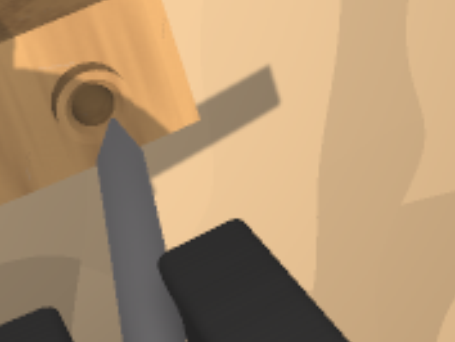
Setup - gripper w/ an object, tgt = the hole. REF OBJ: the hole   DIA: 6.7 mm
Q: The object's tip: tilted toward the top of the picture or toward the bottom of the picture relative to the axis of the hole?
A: Up
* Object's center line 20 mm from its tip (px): x=132, y=219
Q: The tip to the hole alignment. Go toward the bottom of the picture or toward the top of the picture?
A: Down
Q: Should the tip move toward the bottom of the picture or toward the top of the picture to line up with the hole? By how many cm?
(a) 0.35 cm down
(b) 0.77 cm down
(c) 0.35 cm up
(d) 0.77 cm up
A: a
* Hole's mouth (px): x=95, y=107
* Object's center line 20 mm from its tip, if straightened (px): x=160, y=185
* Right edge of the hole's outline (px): x=116, y=106
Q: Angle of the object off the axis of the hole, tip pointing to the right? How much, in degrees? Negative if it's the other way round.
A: +8
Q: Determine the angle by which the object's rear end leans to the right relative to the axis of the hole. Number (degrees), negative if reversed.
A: -8
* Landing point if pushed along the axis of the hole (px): x=86, y=85
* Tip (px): x=112, y=120
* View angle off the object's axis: 34°
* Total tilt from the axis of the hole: 15°
